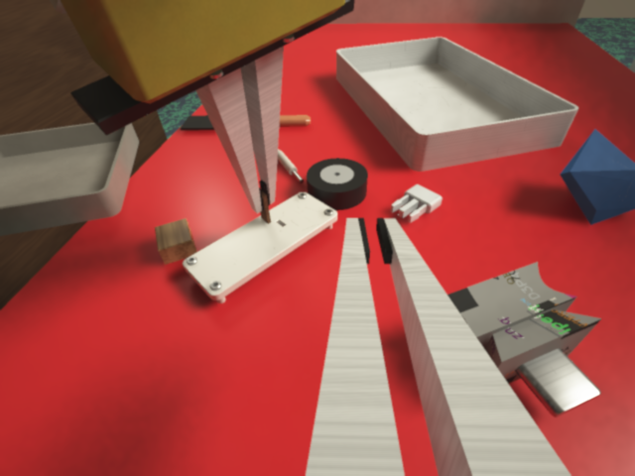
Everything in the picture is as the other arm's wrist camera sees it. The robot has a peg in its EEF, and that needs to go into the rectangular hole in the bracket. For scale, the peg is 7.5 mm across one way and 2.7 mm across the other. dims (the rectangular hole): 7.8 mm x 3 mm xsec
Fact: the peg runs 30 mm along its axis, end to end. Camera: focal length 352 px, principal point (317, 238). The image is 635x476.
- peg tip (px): (266, 219)
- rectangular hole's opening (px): (280, 223)
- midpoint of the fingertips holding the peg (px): (263, 206)
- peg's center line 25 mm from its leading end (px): (261, 197)
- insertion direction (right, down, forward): [0.04, 0.72, 0.69]
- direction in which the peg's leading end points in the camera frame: [-0.02, 0.52, 0.85]
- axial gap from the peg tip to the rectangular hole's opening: 1.1 mm
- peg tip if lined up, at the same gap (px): (280, 221)
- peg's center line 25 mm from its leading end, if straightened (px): (260, 190)
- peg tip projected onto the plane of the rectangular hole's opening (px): (266, 221)
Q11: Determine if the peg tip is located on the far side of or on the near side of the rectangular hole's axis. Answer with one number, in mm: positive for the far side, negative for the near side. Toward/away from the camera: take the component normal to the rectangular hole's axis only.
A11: 4.4
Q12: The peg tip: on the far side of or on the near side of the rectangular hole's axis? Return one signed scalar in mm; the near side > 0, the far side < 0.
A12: -4.4
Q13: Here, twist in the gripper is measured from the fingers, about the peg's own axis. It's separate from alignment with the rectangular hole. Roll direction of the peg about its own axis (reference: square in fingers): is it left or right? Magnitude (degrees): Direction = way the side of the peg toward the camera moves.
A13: Can't tell exactly from this view: somewhere between 13° left and 20° right. A closer look or another angle would help.
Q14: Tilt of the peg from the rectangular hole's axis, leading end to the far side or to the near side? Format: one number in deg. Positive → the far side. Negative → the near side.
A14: 15
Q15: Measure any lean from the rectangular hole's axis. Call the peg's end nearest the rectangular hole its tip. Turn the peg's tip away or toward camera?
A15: toward
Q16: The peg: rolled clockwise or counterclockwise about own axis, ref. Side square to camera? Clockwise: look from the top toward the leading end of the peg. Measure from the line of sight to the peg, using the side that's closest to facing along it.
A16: counterclockwise
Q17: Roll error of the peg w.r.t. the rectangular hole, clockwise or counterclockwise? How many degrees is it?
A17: Hard to tell from this view: probably between 5° clockwise and 28° counterclockwise. I'd look again from closer, or from another side.
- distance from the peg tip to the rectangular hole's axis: 10.4 mm
